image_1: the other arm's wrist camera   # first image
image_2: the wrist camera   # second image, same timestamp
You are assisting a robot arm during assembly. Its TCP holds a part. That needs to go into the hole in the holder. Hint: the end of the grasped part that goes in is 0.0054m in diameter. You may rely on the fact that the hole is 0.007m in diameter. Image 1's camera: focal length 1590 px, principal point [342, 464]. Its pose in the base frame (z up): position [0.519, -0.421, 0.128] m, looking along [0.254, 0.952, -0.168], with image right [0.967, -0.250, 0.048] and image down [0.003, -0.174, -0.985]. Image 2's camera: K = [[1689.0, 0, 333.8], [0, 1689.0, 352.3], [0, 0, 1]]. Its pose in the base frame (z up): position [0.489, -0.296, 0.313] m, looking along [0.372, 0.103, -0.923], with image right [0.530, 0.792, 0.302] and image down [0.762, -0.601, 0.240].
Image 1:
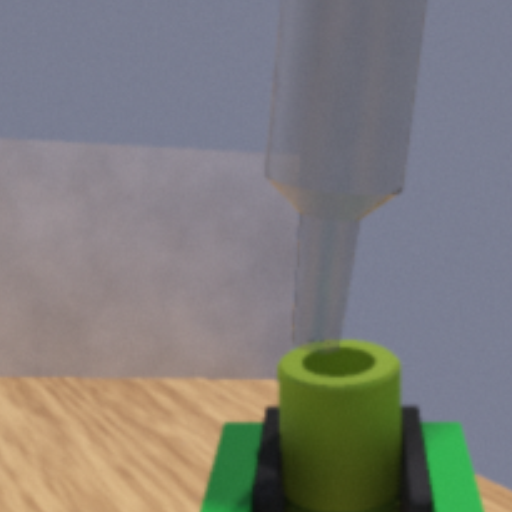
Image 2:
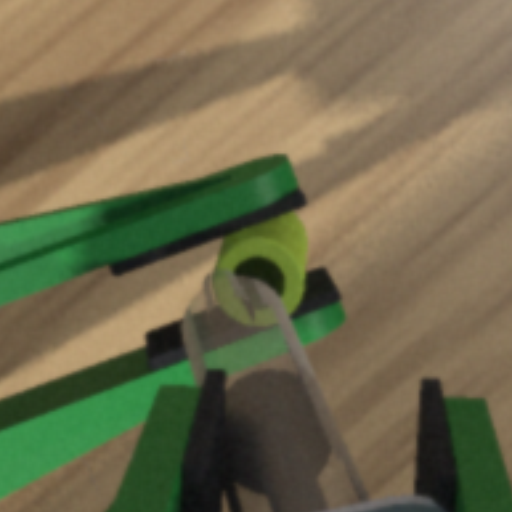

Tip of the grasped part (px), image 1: [315, 346]
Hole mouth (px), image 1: [338, 361]
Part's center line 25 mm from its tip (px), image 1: [346, 65]
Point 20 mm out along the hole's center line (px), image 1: [333, 153]
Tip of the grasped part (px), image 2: [220, 285]
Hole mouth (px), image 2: [257, 283]
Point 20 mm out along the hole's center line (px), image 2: [249, 326]
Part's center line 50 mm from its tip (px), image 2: [279, 451]
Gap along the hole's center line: 3.3 mm
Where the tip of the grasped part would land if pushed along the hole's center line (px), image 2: [222, 278]
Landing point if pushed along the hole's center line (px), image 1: [316, 379]
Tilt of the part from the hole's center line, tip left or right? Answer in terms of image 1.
Left
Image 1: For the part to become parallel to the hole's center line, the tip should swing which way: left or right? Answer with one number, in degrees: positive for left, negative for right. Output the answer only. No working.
-8
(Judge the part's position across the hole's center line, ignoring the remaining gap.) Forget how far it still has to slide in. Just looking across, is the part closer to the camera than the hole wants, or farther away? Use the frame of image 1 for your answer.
closer
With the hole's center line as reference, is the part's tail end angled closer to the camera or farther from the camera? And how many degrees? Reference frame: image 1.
Farther, 8 deg
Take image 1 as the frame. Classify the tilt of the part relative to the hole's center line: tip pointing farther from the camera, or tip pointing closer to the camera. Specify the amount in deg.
Closer, 8 deg
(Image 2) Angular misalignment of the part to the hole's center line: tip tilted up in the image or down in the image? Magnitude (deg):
Up, 5 deg
